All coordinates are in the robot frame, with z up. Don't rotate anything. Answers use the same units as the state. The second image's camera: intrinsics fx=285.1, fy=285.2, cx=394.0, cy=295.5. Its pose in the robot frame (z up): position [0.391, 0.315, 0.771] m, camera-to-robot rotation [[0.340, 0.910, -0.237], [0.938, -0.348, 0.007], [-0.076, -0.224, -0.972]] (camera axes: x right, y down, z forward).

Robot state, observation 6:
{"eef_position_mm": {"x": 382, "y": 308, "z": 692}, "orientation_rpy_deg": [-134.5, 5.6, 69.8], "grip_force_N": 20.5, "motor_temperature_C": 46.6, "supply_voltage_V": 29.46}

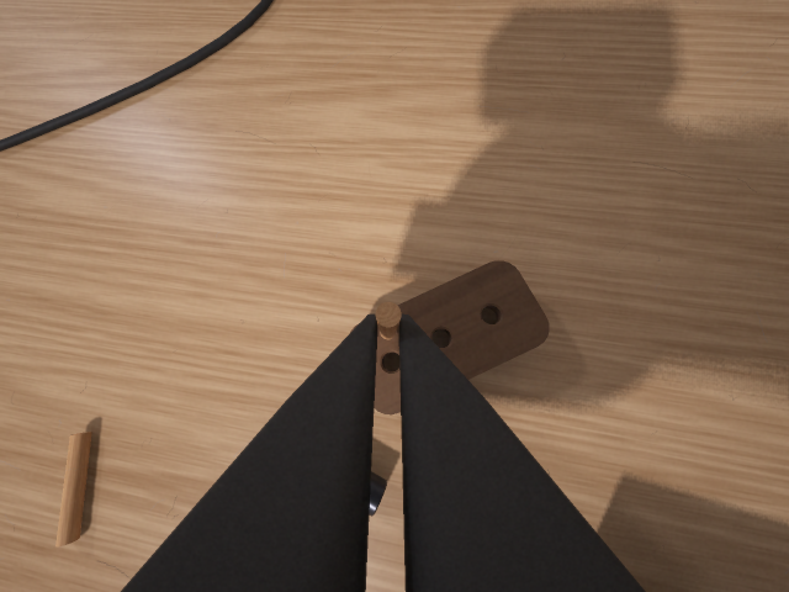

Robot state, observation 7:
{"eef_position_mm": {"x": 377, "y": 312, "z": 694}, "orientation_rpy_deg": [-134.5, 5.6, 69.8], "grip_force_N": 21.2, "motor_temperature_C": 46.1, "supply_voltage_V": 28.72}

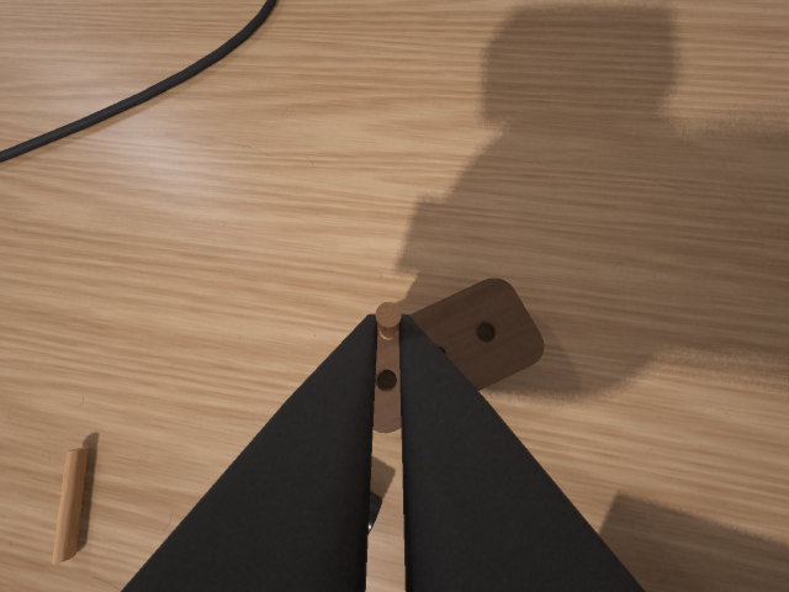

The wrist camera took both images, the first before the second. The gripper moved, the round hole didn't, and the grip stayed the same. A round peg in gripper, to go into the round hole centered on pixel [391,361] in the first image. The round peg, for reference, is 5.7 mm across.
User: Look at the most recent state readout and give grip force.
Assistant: 21.2 N
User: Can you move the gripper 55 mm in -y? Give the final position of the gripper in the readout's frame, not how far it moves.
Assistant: {"x": 377, "y": 257, "z": 694}
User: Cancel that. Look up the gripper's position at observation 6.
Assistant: {"x": 382, "y": 308, "z": 692}
